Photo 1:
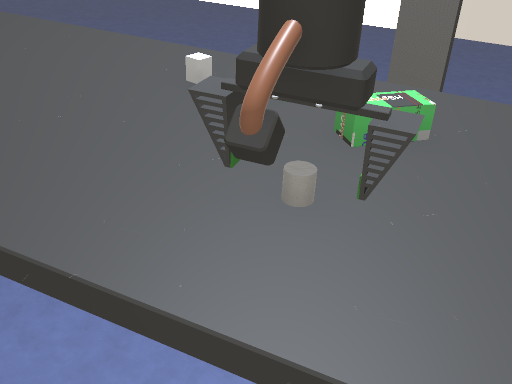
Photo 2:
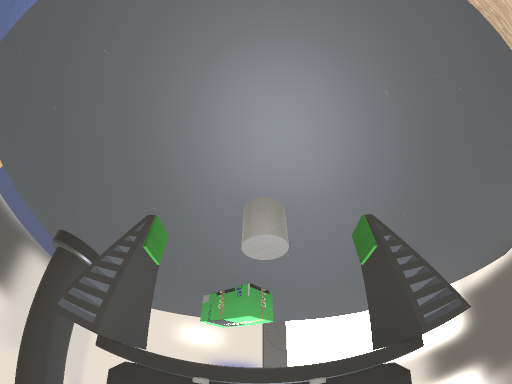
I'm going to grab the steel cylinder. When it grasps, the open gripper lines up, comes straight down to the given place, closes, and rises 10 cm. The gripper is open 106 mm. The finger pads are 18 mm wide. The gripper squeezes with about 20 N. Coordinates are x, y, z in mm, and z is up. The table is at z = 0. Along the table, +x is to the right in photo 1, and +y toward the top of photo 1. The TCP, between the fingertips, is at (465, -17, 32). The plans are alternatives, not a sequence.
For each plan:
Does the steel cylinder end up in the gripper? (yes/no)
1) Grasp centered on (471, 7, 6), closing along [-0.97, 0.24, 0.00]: yes
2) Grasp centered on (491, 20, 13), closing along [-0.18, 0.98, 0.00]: no
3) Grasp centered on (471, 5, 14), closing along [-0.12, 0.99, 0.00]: yes
